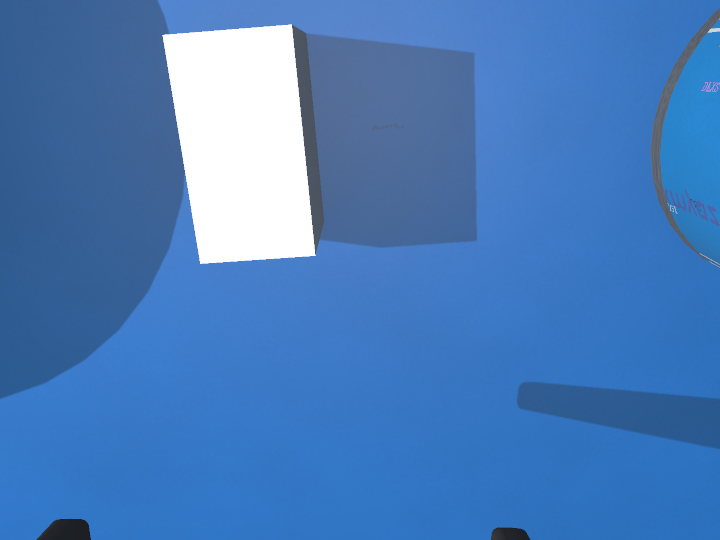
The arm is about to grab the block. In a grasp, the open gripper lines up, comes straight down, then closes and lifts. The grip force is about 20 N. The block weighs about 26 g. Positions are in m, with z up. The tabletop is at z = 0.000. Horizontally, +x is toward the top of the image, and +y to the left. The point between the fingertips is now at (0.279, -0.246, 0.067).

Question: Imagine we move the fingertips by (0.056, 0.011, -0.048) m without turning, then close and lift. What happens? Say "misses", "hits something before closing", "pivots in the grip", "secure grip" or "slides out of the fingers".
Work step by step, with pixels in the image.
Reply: Open fingertips: (98, 137) and (408, 143)
Their height above the table: 0.019 m
Way in: clear.
The fingers overlap it by 0.009 m from their tips.
Width at the pads: 0.023 m
Once gripped, the pads press on it about 5° from head-on.
Weight: about 26 g
Center of mass: (255, 142), 0.001 m horizontally from the middle of where it's gripped
The pads can hold that.
Answer: secure grip
